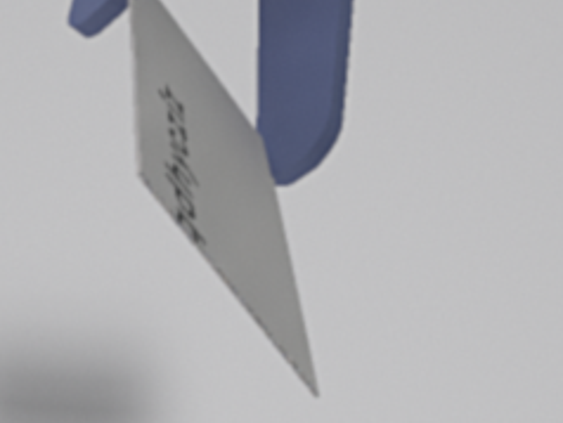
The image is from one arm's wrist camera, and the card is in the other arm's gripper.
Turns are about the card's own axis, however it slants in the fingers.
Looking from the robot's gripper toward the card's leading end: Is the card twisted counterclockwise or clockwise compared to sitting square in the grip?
Counterclockwise

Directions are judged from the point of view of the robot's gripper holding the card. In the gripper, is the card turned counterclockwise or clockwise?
Counterclockwise

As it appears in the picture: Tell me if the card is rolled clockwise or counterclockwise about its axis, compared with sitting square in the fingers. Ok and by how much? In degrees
14° clockwise

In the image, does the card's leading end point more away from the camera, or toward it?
Toward

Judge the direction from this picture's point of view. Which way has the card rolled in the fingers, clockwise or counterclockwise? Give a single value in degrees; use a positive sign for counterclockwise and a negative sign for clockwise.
-14
